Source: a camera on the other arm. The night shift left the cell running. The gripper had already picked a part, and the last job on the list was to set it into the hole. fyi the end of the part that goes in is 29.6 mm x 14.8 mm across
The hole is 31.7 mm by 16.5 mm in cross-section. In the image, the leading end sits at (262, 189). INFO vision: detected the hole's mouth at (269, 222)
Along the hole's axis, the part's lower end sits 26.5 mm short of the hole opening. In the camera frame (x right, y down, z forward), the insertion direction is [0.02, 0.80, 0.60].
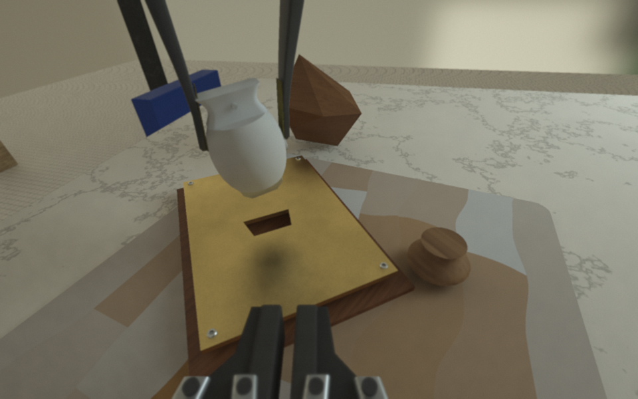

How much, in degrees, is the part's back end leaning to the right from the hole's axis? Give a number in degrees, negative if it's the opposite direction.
-8
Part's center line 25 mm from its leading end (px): (250, 153)
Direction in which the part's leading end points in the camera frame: [0.15, 0.75, 0.64]

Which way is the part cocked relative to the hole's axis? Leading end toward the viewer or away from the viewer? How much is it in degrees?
2° away

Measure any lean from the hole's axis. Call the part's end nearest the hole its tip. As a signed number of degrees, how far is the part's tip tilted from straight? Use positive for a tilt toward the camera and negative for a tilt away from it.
-2°
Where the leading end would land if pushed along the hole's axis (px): (268, 222)
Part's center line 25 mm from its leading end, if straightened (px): (256, 151)
